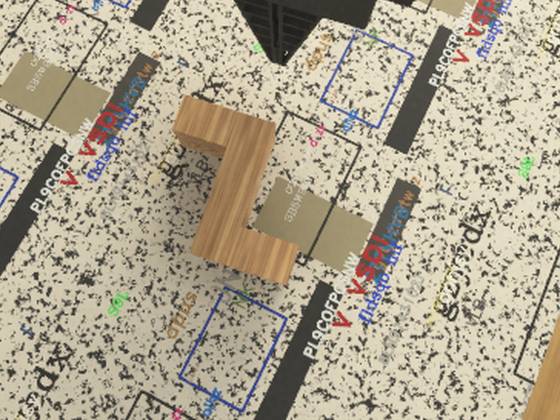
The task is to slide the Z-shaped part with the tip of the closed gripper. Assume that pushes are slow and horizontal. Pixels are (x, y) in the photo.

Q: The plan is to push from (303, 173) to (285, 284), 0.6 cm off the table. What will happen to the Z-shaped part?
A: It slides, and turns clockwise by about 15° (seen from above).

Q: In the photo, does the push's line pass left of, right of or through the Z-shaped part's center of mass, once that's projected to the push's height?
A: Right of it
